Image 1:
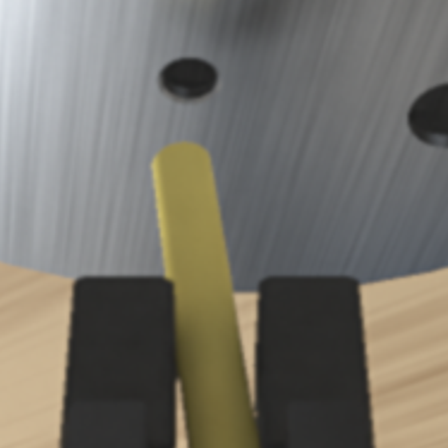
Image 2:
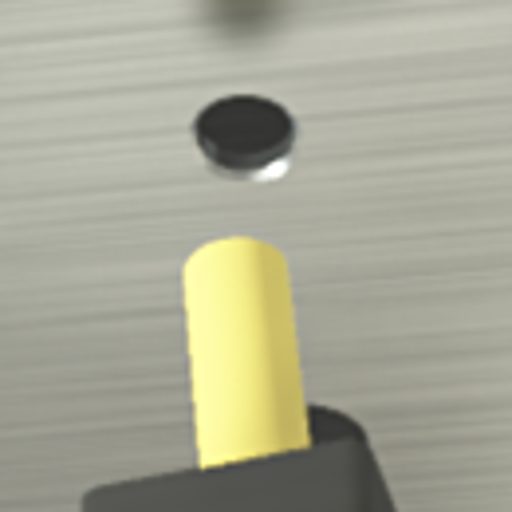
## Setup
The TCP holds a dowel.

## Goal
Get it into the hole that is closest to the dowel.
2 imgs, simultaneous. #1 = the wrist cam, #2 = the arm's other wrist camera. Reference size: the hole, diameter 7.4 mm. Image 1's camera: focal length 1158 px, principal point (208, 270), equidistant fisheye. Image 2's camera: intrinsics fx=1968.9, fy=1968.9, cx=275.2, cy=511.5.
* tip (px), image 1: (181, 163)
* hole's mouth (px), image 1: (189, 81)
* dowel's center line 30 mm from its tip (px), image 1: (210, 361)
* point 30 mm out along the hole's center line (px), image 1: (186, 263)
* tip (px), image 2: (236, 272)
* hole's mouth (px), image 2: (245, 138)
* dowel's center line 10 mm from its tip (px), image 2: (248, 390)
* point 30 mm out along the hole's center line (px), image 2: (240, 453)
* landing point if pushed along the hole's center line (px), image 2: (239, 131)
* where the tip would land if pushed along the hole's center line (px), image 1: (183, 82)
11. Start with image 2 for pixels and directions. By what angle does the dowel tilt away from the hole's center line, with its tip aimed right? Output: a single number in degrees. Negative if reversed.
-5
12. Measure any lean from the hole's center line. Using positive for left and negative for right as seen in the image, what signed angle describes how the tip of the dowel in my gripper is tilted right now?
5°
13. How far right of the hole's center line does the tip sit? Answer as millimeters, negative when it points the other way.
0
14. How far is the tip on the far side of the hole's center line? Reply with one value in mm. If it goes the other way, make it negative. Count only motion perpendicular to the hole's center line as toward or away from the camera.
-1
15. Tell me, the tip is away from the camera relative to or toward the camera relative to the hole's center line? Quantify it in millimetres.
toward, 1 mm
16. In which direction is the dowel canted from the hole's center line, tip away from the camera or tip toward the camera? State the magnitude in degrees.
toward, 5°
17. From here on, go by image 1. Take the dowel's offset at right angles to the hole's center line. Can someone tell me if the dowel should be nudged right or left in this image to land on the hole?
It should be nudged right.
